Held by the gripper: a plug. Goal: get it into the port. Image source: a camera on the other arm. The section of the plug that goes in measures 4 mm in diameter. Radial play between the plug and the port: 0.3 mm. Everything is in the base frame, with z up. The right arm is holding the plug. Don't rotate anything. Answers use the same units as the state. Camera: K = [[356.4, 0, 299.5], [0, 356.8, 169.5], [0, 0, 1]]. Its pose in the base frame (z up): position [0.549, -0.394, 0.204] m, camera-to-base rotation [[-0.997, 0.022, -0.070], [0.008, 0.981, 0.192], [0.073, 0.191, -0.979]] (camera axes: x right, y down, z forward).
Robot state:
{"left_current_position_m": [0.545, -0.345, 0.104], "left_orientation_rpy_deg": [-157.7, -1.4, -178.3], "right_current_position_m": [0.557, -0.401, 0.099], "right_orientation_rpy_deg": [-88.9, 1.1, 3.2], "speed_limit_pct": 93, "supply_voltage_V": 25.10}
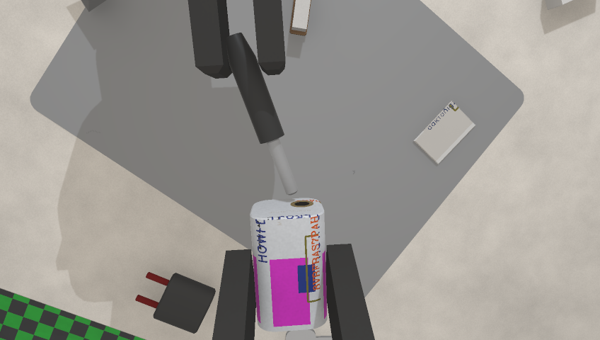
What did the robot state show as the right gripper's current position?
[0.557, -0.401, 0.099]

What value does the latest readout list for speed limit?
93%
